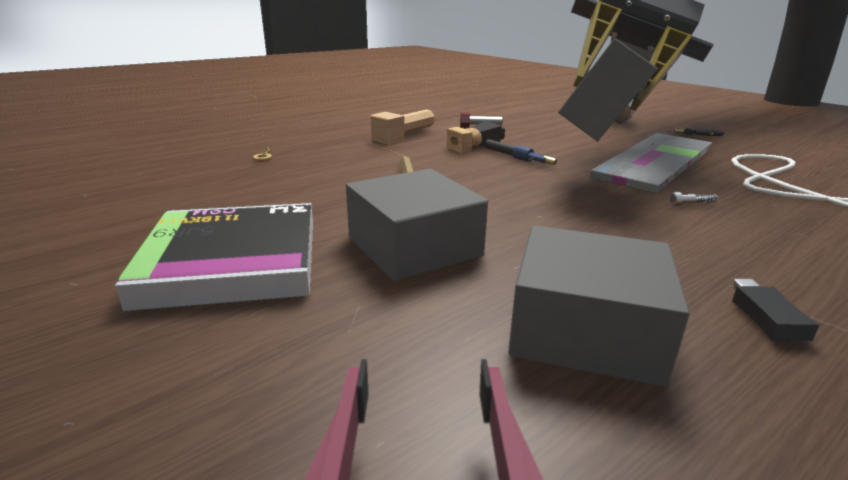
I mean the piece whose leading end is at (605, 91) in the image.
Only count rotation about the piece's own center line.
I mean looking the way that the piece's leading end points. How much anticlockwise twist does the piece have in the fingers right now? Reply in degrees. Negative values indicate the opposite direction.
13

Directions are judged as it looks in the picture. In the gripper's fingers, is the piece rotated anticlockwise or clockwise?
clockwise

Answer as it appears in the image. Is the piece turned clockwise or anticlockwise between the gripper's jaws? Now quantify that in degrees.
13 deg clockwise

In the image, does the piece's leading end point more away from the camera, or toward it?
toward
